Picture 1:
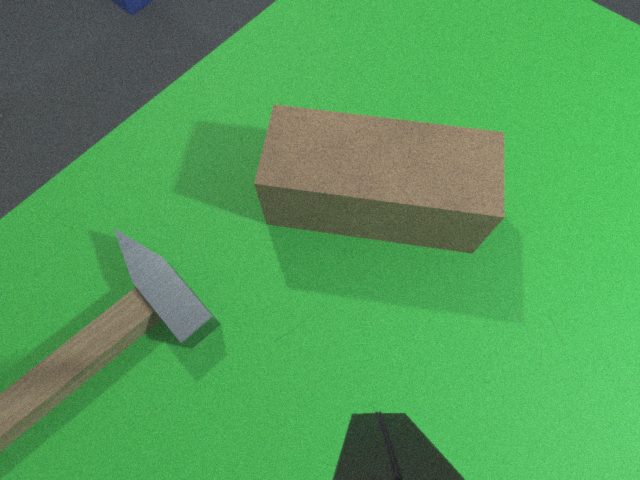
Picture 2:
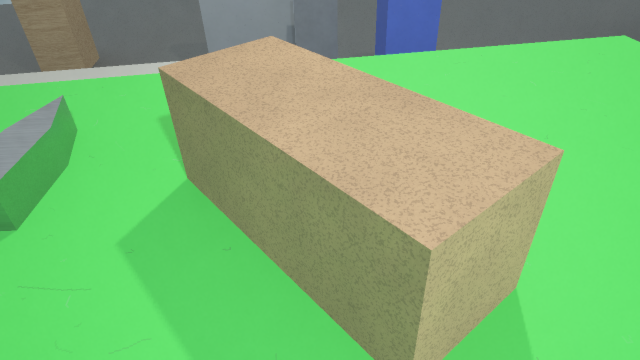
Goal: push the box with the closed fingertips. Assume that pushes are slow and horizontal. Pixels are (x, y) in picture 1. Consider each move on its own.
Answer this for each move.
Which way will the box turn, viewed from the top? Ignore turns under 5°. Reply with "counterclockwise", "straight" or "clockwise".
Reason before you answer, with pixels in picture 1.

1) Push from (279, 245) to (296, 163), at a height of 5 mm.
Center of mass: (376, 181)
Looking along the push, its line passes 69 mm left of the center of mass.
Pushing on the left turns it clockwise.
Answer: clockwise

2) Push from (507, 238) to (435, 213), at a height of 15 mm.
Center of mass: (376, 181)
Looking along the push, its line passes 2 mm right of the center of mass.
That leaves almost no lever to turn it.
Answer: straight
